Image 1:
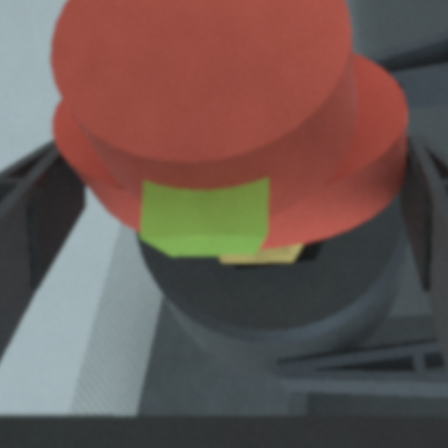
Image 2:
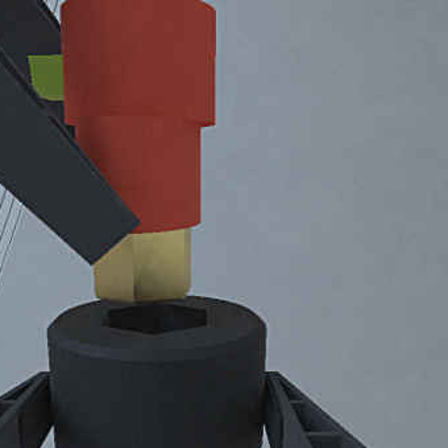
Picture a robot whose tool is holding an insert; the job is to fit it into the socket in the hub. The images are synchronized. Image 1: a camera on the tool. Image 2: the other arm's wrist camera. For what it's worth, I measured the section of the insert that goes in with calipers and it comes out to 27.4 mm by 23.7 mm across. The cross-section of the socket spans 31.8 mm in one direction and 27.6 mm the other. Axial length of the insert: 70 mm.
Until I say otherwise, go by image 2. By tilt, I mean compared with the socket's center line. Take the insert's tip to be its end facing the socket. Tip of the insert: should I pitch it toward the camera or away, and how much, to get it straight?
Away, 3°
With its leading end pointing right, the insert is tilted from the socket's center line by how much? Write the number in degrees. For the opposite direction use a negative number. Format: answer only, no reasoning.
0
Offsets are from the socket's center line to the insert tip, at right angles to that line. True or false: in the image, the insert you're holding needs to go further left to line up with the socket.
False
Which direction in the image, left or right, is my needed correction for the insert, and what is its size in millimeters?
Right, 3 mm
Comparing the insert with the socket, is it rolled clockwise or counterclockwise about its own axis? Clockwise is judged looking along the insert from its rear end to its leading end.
Clockwise
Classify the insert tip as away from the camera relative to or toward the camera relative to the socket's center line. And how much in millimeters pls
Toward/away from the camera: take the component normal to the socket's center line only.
2 mm away
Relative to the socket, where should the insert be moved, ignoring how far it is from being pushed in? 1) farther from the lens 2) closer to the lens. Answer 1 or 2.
2
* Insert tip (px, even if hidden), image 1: (259, 206)
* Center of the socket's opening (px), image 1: (269, 200)
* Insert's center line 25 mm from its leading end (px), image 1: (242, 158)
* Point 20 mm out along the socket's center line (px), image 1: (262, 163)
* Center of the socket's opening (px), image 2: (156, 317)
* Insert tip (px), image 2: (144, 294)
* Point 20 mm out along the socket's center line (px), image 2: (154, 243)
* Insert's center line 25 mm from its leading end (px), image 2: (142, 200)
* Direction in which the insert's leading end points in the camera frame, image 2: [0.00, 0.97, 0.25]
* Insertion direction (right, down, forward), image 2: [0.00, 0.96, 0.29]
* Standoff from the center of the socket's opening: 6 mm
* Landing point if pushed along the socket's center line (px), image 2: (144, 315)
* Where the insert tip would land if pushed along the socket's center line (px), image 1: (261, 216)
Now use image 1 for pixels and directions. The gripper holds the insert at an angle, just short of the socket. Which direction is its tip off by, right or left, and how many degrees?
Right, 3 degrees
